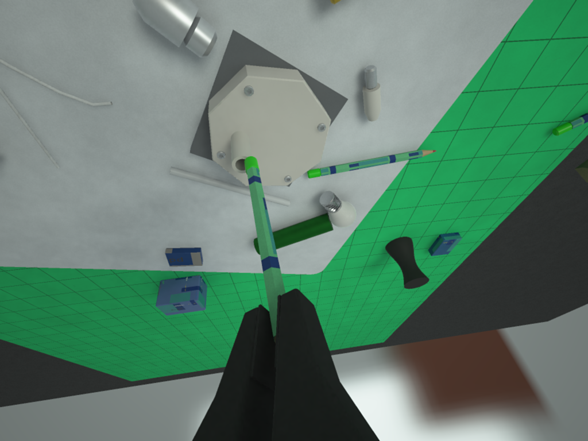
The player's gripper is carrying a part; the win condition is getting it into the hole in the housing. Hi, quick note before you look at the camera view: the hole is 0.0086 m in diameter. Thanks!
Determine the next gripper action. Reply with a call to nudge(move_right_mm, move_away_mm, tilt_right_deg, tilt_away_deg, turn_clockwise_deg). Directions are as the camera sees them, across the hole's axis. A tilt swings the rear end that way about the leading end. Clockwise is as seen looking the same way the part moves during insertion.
nudge(-5.3, 3.7, -2, 2, 0)
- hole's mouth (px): (242, 164)
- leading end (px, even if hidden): (250, 161)
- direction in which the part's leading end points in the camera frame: [-0.21, -0.69, 0.69]
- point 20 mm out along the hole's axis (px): (244, 185)
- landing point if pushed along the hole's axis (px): (250, 159)
